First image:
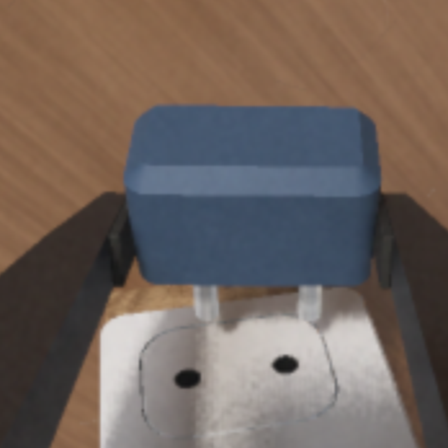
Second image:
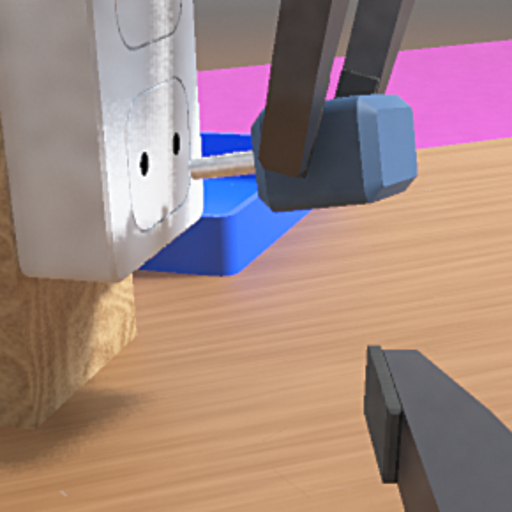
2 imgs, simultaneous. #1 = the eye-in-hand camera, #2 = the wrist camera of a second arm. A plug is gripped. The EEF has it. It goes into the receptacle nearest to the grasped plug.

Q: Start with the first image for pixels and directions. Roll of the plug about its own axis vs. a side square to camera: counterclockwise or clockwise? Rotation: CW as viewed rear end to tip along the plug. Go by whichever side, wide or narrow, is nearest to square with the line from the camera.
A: Clockwise

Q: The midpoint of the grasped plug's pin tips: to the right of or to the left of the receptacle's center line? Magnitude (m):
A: Right, 0.0047 m

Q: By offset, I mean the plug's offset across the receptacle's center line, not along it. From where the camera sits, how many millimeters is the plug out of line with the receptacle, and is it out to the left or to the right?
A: 4.7 mm, to the right

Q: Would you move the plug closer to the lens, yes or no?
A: Yes

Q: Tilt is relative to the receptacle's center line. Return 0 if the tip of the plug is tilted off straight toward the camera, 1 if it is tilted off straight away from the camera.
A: 1

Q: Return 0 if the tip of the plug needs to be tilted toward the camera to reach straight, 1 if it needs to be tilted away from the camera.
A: 0

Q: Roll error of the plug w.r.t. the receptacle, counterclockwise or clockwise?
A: Clockwise

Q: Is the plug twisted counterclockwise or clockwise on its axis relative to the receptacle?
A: Clockwise
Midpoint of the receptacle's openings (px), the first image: x=237, y=371
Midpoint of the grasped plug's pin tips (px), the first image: x=258, y=314
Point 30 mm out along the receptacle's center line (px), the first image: x=227, y=247
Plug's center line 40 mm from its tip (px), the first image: x=254, y=144
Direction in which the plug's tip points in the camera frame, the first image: [-0.02, 0.70, 0.71]
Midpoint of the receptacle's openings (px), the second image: x=160, y=153
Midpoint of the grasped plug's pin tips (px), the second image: x=208, y=167
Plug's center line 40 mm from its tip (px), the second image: x=390, y=145
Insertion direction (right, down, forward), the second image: [-0.95, -0.10, 0.30]
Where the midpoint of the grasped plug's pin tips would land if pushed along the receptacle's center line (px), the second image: x=152, y=164
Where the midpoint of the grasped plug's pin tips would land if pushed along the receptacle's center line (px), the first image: x=261, y=363

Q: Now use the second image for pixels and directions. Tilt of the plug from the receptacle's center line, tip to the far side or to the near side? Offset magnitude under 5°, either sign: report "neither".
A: neither
